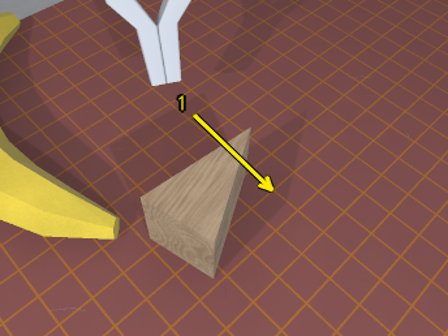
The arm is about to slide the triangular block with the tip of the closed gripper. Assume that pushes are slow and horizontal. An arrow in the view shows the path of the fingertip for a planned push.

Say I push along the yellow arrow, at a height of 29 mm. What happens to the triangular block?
It slides, and turns clockwise by about 55° (seen from above).
